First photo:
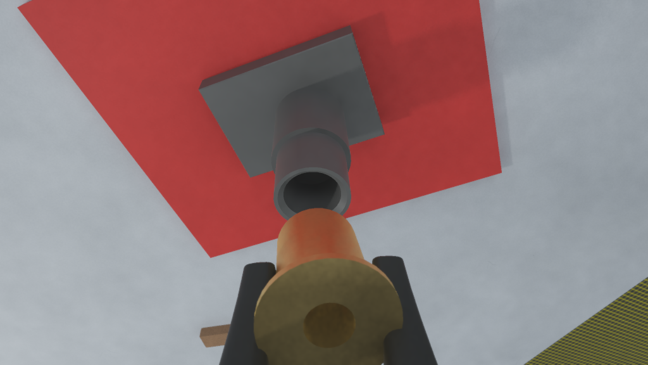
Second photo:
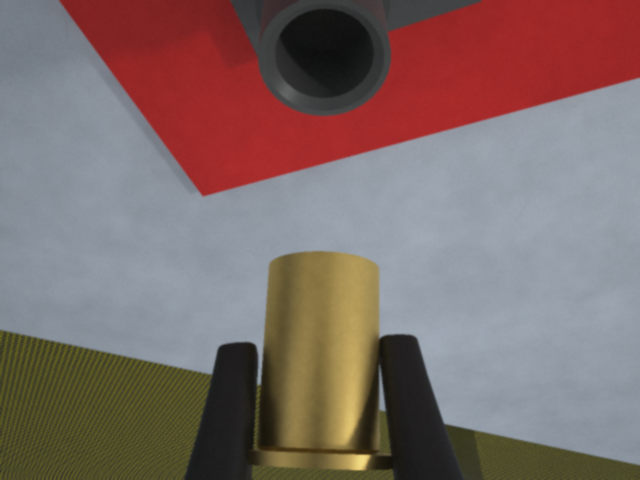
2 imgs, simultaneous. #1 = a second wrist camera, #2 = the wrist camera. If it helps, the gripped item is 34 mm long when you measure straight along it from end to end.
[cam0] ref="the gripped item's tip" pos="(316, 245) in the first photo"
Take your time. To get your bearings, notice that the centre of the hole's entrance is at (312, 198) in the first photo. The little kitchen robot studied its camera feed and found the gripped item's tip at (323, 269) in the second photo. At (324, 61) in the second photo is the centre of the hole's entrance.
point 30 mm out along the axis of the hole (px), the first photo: (314, 262)
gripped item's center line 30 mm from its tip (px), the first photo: (327, 314)
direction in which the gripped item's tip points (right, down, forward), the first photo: [-0.09, -0.30, 0.95]
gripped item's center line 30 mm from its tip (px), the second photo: (318, 441)
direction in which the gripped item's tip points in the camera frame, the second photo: [0.03, -0.94, 0.34]
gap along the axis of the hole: 40.3 mm
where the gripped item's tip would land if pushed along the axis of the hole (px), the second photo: (320, 130)
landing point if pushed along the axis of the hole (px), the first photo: (313, 156)

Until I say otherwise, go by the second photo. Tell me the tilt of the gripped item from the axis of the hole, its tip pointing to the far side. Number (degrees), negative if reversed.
-20

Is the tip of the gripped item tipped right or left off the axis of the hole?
right

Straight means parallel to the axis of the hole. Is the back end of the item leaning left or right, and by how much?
Left, 3°

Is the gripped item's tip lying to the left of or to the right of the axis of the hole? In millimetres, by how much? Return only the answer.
left, 1.3 mm

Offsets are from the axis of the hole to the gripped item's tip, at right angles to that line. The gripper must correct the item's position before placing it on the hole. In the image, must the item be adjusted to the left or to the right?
To the right

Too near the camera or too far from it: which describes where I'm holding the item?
Too far from it.

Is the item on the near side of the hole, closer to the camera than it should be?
No

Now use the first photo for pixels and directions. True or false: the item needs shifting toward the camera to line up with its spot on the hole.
False
